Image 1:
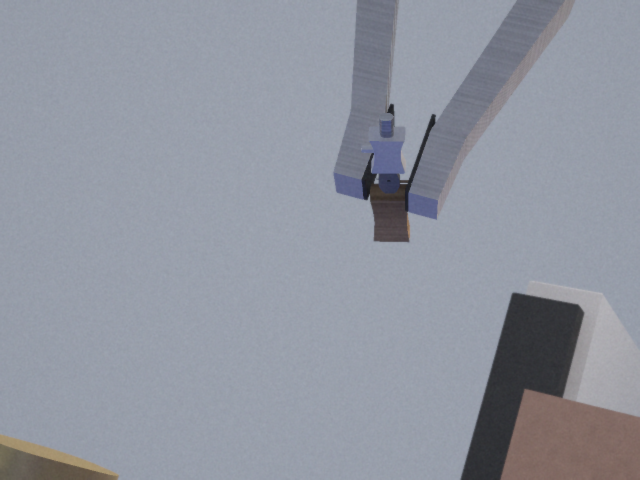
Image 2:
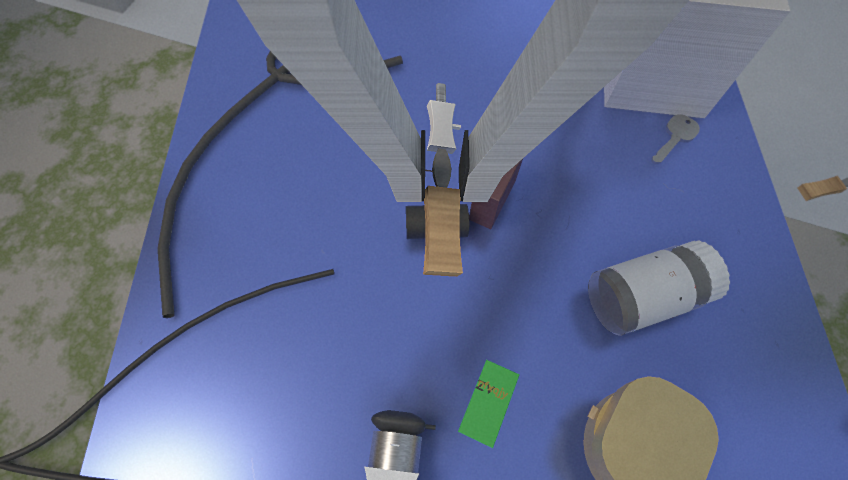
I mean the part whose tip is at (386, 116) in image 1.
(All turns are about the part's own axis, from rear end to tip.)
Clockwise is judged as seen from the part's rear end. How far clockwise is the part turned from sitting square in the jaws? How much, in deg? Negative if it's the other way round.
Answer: 16.0
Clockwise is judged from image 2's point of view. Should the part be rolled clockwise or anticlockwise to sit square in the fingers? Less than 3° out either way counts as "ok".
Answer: Anticlockwise
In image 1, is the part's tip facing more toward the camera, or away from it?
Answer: Toward
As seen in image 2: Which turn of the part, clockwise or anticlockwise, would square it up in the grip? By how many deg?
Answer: Anticlockwise, 16.0°
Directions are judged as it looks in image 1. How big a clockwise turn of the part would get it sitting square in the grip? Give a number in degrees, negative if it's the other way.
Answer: 16.0
